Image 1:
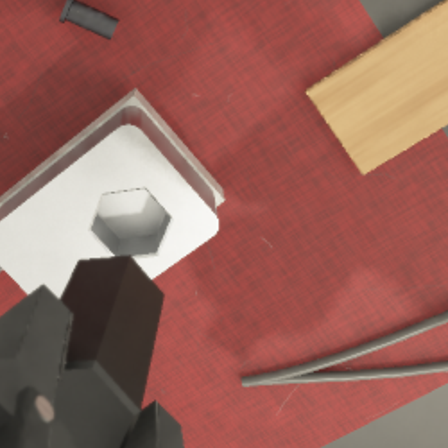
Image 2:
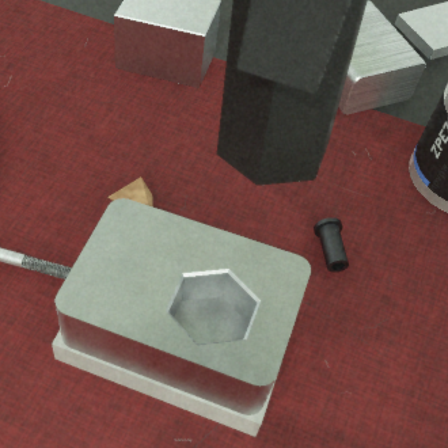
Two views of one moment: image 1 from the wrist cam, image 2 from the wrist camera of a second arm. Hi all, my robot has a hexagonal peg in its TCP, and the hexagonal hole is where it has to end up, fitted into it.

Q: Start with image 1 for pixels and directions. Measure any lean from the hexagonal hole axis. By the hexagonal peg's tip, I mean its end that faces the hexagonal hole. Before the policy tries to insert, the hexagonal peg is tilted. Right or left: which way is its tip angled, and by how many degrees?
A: Right, 6 degrees
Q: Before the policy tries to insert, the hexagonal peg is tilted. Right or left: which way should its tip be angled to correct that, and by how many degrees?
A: Left, 6 degrees
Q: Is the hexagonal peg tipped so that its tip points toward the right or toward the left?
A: Its tip points toward the right.
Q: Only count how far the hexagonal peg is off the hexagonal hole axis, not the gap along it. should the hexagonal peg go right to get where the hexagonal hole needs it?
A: yes
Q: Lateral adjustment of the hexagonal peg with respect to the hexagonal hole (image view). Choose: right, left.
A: Right
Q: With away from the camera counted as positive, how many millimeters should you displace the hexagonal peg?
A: 10.6 mm
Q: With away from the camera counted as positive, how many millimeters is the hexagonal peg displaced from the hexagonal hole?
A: -10.6 mm
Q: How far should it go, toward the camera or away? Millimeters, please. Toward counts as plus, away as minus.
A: -10.6 mm
